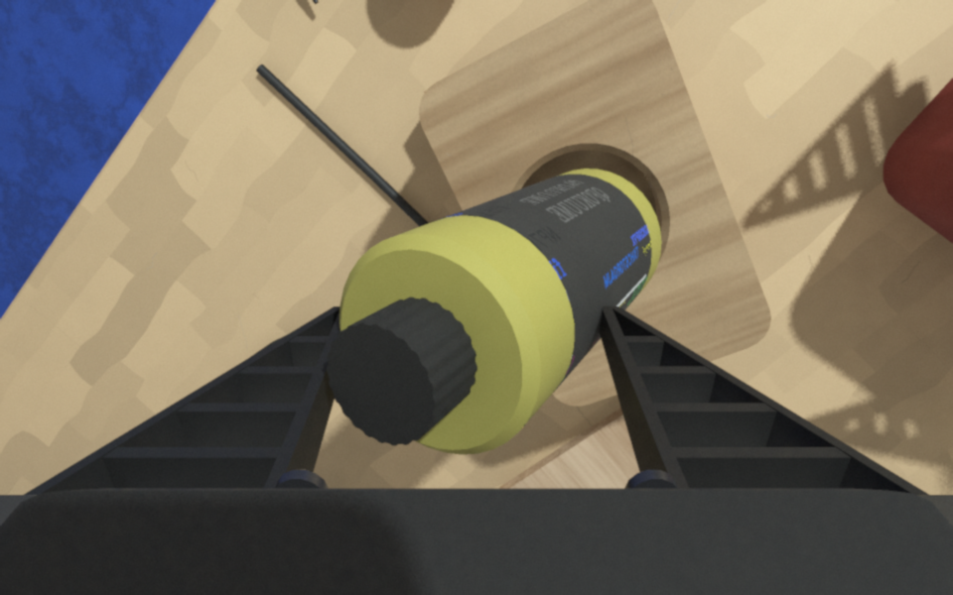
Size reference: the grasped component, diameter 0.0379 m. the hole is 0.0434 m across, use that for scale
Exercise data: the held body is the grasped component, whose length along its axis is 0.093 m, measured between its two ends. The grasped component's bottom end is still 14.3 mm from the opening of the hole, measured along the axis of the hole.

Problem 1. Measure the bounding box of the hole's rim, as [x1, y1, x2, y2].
[510, 150, 662, 298]

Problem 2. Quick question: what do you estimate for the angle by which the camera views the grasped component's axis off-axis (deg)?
23°

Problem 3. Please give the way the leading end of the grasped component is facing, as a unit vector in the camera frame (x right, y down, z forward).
[0.48, -0.30, 0.83]

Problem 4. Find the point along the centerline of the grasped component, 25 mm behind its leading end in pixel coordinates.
x=556, y=263

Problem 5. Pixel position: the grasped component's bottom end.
x=591, y=239

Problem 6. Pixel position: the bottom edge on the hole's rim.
x=581, y=297

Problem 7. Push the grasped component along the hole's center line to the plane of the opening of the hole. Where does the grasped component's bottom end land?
x=589, y=228

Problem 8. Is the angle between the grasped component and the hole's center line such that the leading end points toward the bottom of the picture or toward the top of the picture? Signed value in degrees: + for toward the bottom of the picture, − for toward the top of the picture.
-2

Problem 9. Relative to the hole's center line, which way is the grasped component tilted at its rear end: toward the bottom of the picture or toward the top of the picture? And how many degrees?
Down, 2°

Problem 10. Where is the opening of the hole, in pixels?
x=585, y=227

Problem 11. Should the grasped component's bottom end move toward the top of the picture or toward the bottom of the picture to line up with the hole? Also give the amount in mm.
0 mm
